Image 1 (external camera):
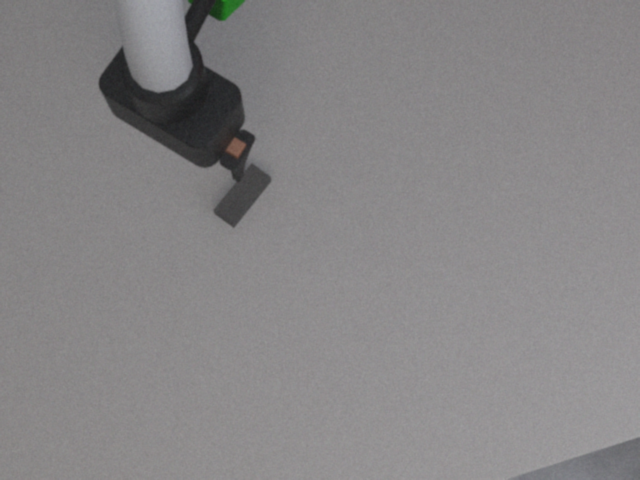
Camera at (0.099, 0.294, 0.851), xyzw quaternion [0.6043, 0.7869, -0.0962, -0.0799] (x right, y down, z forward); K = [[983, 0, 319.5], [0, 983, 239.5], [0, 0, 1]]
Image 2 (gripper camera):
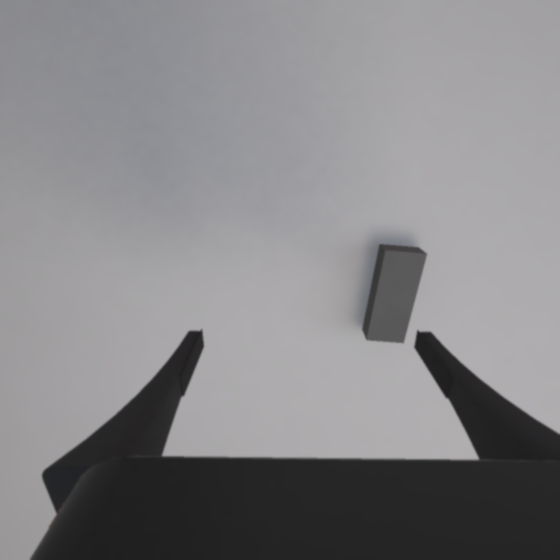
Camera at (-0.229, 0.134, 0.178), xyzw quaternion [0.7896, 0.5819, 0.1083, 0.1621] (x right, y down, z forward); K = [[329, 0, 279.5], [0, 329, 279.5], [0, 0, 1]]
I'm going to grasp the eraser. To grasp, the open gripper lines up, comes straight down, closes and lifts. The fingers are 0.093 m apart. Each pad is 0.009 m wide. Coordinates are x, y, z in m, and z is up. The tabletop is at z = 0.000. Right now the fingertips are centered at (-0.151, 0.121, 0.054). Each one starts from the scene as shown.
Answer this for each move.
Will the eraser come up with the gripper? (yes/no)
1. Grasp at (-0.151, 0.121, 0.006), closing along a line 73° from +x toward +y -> no
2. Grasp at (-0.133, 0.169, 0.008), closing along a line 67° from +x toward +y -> yes
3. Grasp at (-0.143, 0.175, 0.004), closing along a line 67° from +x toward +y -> yes
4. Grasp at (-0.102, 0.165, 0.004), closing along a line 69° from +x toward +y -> no
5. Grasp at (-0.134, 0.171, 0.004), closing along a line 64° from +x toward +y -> yes
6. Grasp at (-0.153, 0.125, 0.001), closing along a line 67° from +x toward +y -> no
